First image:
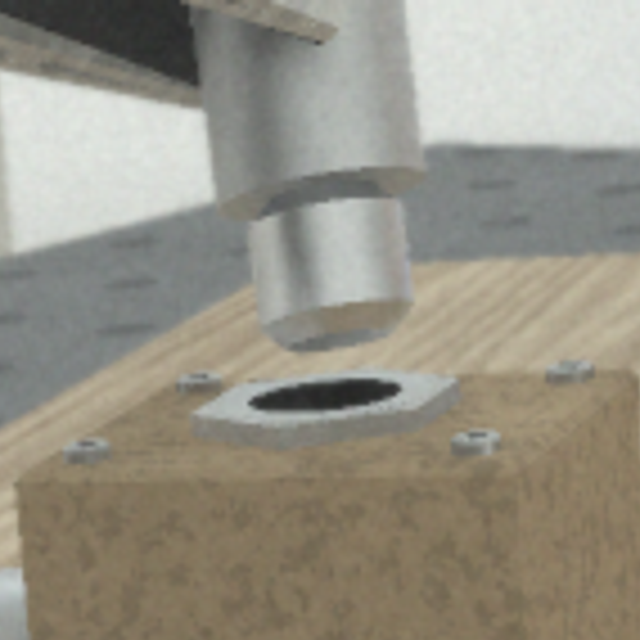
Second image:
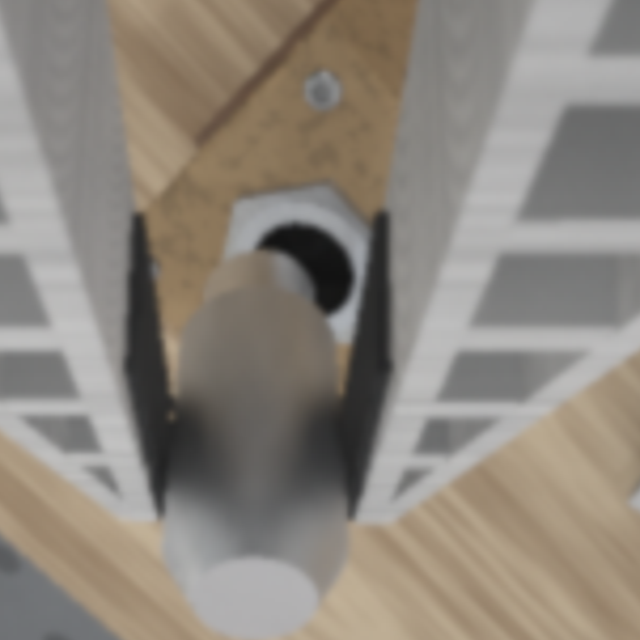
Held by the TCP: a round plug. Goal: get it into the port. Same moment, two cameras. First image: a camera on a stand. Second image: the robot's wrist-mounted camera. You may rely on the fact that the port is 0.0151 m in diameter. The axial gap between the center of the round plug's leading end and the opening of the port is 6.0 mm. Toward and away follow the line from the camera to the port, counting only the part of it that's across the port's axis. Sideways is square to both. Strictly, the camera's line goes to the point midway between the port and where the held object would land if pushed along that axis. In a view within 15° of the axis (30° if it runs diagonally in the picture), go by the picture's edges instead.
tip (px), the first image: (339, 340)
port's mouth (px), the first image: (325, 396)
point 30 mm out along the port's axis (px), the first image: (304, 79)
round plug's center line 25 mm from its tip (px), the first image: (306, 78)
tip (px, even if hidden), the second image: (258, 289)
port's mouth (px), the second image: (302, 272)
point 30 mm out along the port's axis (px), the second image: (224, 393)
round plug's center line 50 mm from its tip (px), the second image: (254, 562)
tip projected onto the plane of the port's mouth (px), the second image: (272, 268)
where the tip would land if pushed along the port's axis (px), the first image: (343, 402)
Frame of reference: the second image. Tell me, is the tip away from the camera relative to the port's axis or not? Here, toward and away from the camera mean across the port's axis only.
yes
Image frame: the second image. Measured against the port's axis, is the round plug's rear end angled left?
no
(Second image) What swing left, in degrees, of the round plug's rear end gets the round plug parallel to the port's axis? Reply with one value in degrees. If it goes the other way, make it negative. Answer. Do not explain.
19
